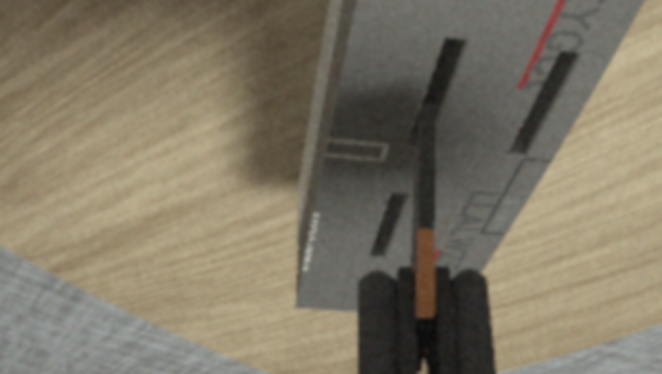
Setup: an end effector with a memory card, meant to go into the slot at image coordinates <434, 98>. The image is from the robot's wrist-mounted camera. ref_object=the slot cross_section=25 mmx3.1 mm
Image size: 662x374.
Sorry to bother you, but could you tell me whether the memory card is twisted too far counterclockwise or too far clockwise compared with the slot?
Counterclockwise

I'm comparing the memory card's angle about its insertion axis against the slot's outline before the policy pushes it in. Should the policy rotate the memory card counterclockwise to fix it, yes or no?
No.

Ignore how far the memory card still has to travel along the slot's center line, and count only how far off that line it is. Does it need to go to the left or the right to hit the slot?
right

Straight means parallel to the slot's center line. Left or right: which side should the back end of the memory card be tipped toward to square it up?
Right

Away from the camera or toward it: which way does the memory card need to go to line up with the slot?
toward

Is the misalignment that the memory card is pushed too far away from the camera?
Yes

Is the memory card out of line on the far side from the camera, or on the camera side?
On the far side from the camera, 7.8 mm.
